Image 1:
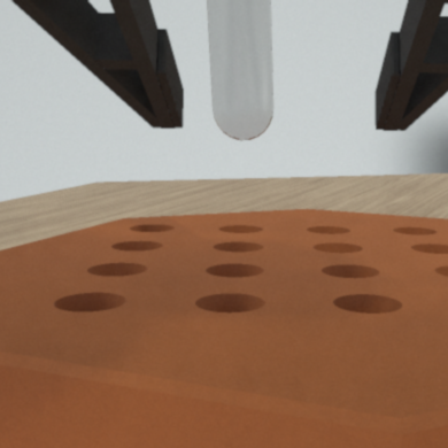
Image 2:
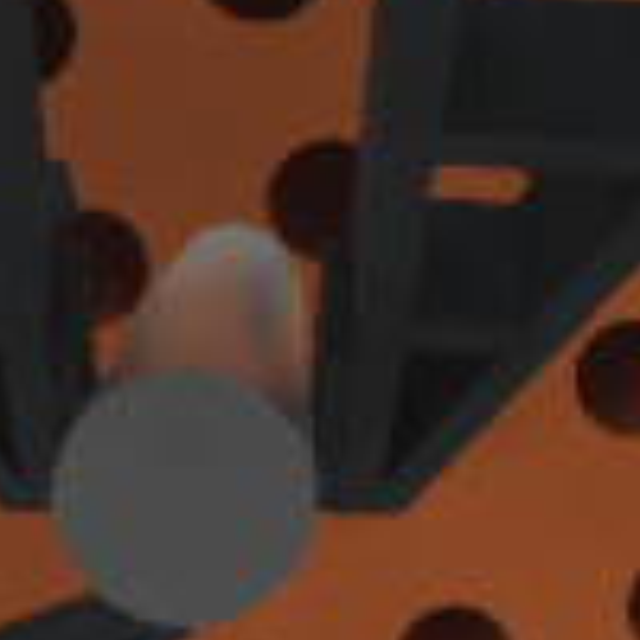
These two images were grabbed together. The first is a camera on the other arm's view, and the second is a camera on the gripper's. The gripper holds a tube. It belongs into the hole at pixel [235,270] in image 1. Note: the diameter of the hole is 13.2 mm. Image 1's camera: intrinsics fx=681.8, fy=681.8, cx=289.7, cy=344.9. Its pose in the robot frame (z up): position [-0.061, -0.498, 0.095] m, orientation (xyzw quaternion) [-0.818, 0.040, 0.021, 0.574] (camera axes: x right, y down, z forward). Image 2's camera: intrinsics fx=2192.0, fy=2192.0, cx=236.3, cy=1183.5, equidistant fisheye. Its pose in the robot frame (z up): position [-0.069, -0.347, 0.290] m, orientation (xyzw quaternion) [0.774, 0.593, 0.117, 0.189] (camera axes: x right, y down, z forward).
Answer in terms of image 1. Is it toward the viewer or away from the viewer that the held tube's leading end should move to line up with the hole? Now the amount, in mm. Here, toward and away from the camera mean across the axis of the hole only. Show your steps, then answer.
Tip at [244, 140], hole at [235, 270]
Gap along the axis ≈ 28.7 mm
Pushed straight in, it lands at [244, 281]
Its miss has a component of 11.5 px toward the viewer
Scale that way ≈ 1.11 px/mm
Offset = 11.5 / 1.11 = 10.4 mm
Answer: away, 10.4 mm

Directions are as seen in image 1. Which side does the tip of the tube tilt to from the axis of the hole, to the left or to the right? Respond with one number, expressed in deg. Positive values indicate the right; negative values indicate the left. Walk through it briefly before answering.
Tip at [244, 140]
20 mm back along its center line: [240, 28]
If it were straight, that would be at [243, 28]
The difference has a component of 3.9 px to the left
At about 5.36 px/mm, that's 3.9 / 5.36 = 0.7 mm
Its back end leans asin(0.7 / 20) = 2° that way, so its tip points to the right
Answer: 2

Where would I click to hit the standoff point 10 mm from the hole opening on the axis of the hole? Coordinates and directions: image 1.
[234, 225]

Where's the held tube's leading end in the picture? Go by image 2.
[234, 284]

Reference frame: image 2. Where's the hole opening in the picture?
[330, 201]

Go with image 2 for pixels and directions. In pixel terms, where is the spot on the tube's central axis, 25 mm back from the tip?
[227, 313]

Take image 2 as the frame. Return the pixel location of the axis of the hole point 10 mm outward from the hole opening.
[333, 210]

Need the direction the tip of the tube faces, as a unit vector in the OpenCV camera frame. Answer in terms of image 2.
[0.02, -0.48, 0.88]

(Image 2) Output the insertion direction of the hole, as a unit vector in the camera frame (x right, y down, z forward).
[0.02, -0.52, 0.86]

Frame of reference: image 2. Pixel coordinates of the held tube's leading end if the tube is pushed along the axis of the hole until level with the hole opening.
[239, 249]

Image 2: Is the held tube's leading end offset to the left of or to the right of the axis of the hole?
left
